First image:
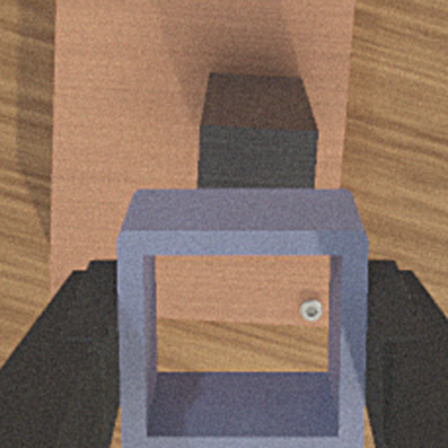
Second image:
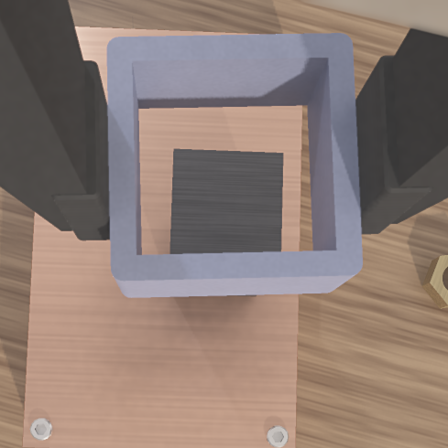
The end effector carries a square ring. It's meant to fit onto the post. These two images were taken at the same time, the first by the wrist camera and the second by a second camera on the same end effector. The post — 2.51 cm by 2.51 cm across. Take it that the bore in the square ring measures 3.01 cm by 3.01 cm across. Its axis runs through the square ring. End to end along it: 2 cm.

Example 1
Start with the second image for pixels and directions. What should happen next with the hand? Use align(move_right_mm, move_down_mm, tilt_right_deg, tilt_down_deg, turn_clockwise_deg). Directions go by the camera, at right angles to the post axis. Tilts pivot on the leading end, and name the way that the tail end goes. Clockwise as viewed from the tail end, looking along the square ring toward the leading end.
align(2.7, -7.2, 0, 0, 3)

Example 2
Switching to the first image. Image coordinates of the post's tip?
[255, 185]

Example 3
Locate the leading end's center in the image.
[242, 292]

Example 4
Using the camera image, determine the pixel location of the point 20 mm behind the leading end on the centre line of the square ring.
[242, 346]

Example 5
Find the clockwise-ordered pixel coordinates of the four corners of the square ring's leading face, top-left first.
[131, 188], [353, 188], [348, 391], [136, 391]

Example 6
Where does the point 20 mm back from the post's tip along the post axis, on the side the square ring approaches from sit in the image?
[257, 216]

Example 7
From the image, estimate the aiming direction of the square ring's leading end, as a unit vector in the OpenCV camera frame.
[0.00, -0.19, 0.98]

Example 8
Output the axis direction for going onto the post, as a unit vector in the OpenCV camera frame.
[0.00, -0.18, 0.98]

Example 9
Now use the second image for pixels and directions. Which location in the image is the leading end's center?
[225, 189]

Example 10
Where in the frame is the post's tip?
[227, 204]

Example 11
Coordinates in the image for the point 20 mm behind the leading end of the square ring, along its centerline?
[233, 155]

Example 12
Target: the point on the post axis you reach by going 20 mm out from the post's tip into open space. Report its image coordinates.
[233, 179]

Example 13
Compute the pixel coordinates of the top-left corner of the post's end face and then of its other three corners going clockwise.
[173, 148], [283, 152], [281, 261], [169, 257]

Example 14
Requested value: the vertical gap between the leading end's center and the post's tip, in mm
38.8 mm

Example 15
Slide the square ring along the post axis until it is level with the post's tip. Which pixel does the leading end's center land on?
[215, 236]

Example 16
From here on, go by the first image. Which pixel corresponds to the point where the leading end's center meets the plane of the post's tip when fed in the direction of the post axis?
[242, 217]

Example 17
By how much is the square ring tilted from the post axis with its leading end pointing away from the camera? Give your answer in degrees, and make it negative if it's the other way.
0

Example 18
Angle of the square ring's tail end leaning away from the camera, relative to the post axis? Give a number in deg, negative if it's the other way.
0

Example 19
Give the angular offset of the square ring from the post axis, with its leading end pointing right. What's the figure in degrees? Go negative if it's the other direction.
0
